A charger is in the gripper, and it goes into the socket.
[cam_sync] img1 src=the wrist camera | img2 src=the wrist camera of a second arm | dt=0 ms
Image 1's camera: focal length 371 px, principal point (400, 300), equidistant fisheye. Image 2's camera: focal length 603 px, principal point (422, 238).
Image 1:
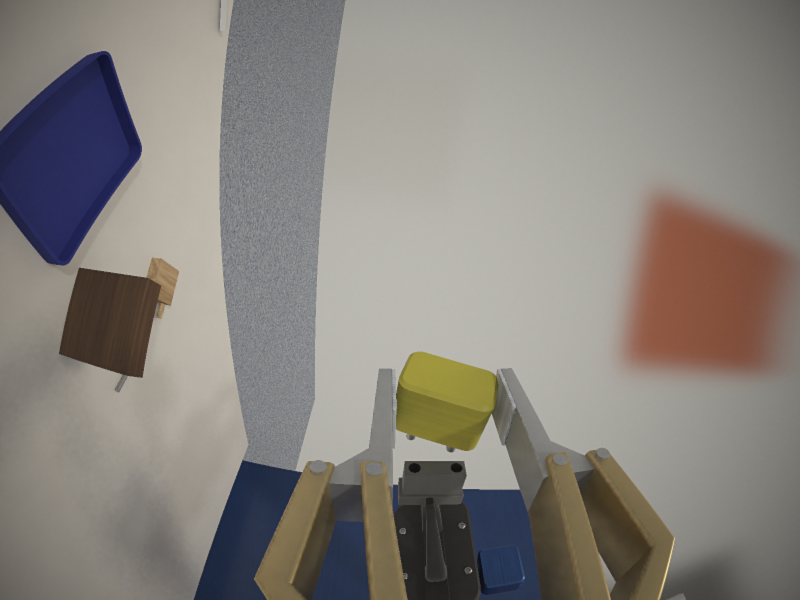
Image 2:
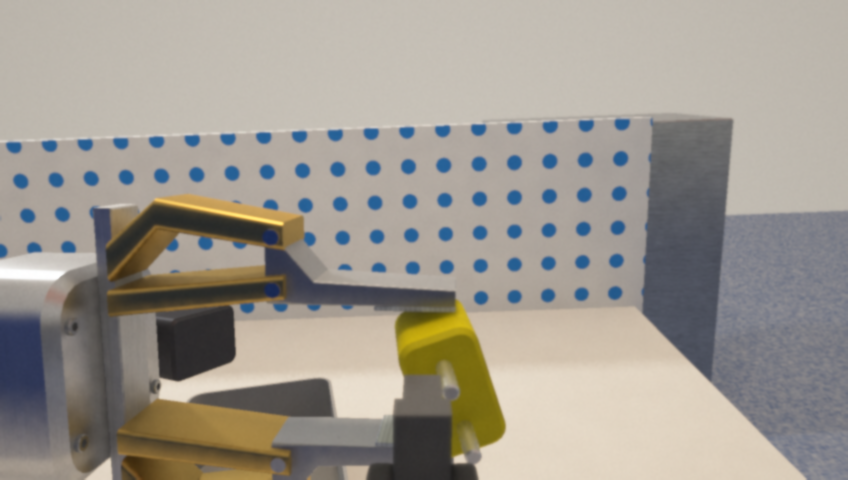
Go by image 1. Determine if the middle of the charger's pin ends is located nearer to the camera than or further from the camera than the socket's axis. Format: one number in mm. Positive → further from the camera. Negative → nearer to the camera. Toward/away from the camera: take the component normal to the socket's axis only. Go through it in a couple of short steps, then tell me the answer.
Image 1: tip at (430, 443), socket at (435, 468)
Image 2: tip at (462, 426), socket at (422, 428)
Let g be the gap along the axis, d the offset away from image 1's camera, and s the offset to the right in image 1
s ≈ -4.7 mm
In image 1 it looks 10.7 mm out along the axis: 0.6 g + 0.8 d + 0.02 s = 10.7
In image 2 it looks 10.0 mm across the axis (right is positive): 0.97 d - 0.25 s = 10.0
Solving: g = 5.9 mm, d = 9.1 mm
So: +9.1
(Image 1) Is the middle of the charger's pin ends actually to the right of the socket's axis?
no
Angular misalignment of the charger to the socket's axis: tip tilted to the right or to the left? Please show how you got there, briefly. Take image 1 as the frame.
Tip at (430, 443)
30 mm back along its center line: (444, 400)
If it were straight, that would be at (439, 396)
The difference has a component of 5.4 px to the right
At about 2.49 px/mm, that's 5.4 / 2.49 = 2.2 mm
Its back end leans asin(2.2 / 30) = 4° that way, so its tip points to the left
So: left
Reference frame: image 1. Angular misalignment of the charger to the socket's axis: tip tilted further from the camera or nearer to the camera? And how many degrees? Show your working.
If it were straight, the charger would be seen about 41° from end-on
It's seen about 37° from end-on
Its back end leans 41 - 37 = 4° nearer to the camera, so its tip points further from the camera
So: 4 degrees further
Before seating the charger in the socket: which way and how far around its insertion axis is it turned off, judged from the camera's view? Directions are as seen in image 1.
clockwise 18°
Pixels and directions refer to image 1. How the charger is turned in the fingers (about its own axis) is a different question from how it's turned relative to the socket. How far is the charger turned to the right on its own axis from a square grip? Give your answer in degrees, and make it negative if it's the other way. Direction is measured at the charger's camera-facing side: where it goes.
-19
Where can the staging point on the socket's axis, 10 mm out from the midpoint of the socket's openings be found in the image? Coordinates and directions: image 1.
(438, 454)
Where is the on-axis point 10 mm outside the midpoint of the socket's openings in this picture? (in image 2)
(422, 409)
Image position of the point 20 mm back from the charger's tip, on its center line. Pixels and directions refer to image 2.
(451, 388)
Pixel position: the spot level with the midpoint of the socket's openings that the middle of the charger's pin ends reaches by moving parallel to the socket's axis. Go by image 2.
(464, 437)
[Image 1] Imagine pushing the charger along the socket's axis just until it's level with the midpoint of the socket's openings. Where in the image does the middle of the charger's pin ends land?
(428, 451)
